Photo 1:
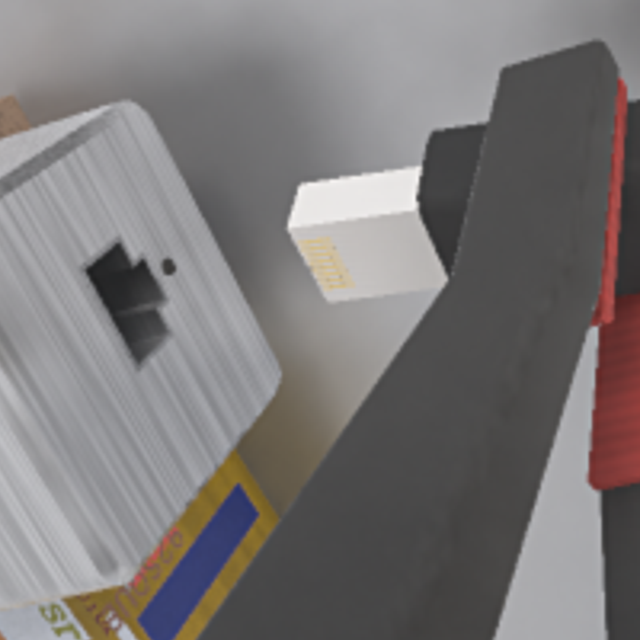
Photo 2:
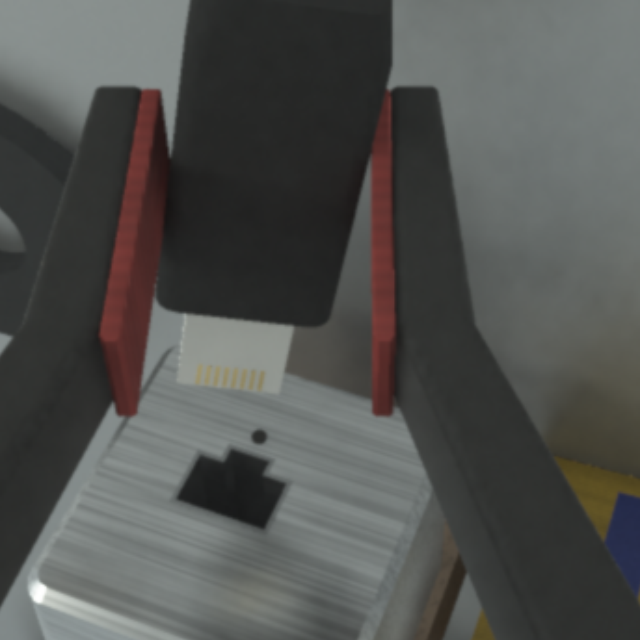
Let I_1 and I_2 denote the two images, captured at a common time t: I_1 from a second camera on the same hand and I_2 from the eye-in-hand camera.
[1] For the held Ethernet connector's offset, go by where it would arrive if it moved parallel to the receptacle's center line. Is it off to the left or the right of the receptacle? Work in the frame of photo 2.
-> right
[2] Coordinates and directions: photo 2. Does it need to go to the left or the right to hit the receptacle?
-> left
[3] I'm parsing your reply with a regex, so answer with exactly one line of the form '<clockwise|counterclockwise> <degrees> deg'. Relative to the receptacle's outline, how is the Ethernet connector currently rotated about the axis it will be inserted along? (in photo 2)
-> counterclockwise 21 deg
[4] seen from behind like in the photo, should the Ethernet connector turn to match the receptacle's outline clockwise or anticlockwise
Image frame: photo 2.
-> clockwise
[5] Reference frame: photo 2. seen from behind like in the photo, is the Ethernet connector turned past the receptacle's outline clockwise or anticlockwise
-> anticlockwise
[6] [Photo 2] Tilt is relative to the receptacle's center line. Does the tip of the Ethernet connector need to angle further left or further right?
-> Further right
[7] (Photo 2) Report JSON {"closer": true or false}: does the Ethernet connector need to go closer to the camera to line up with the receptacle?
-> {"closer": true}
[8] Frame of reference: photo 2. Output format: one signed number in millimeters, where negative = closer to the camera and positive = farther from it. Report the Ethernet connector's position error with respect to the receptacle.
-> 2.4
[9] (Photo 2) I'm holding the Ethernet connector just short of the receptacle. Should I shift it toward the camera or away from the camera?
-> I should shift it toward the camera.
